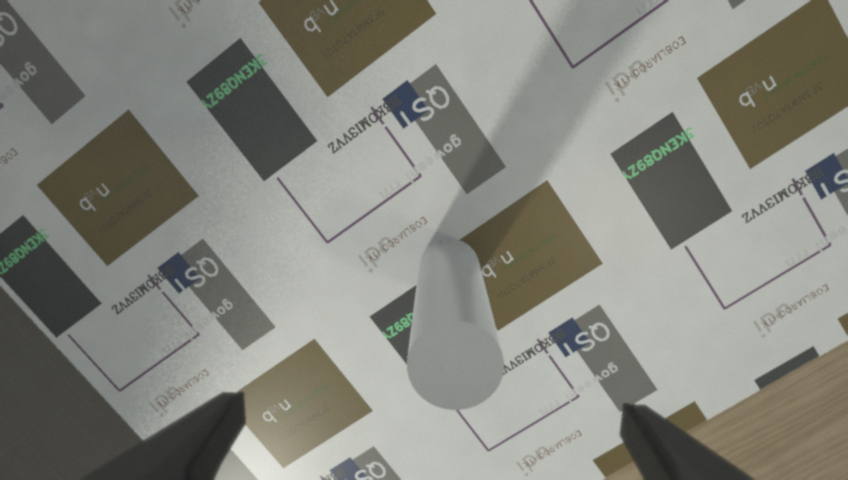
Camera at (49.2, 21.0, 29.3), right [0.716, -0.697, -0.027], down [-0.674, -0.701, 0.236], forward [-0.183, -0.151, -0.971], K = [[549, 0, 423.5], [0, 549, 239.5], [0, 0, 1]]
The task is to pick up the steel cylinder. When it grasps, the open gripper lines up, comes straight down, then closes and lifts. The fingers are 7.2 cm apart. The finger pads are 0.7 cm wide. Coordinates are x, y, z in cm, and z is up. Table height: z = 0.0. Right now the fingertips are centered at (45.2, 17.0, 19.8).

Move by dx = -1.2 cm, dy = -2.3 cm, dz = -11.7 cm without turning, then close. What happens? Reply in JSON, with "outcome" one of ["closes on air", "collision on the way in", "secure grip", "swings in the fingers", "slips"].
{"outcome": "secure grip"}

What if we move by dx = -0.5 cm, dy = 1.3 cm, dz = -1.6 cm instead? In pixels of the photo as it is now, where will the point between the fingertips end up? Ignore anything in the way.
(375, 349)

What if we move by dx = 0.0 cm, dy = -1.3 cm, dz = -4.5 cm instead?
(466, 354)

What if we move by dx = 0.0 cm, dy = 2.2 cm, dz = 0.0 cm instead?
(349, 336)
